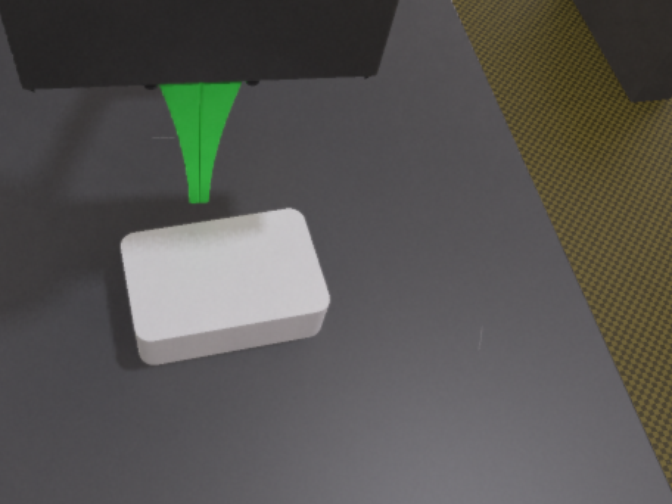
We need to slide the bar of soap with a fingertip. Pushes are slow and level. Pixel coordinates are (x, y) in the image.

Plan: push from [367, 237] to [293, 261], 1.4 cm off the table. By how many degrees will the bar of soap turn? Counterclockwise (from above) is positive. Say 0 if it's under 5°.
0

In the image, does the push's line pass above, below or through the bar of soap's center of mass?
Through it

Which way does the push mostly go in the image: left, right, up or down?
left
